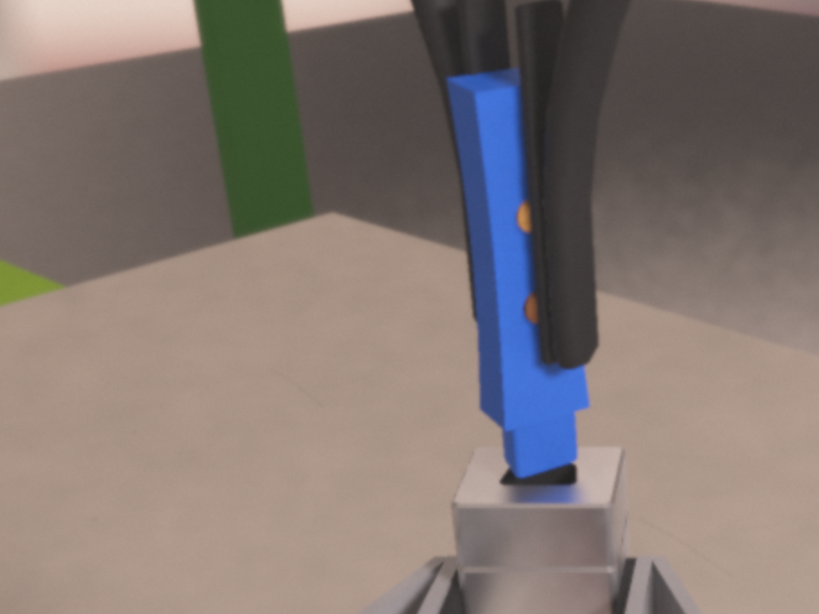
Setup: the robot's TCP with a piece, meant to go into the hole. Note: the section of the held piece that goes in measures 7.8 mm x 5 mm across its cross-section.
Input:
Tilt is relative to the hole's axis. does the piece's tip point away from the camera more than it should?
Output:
yes
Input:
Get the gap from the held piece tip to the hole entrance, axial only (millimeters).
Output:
1.6
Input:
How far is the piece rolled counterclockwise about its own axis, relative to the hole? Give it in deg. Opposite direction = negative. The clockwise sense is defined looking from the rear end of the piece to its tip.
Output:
35
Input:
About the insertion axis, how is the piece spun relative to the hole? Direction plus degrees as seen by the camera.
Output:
CCW 35°
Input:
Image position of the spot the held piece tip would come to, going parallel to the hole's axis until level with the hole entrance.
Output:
(539, 473)
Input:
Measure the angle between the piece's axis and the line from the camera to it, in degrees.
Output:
61
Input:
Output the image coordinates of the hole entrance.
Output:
(540, 473)
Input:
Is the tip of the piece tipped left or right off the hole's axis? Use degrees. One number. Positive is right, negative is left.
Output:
0
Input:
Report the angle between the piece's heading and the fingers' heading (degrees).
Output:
0
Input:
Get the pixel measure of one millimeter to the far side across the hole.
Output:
3.9
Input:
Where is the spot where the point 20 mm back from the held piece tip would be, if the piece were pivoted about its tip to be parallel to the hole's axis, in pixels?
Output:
(525, 294)
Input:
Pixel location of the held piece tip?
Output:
(538, 461)
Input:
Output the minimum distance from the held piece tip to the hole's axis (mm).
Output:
0.1
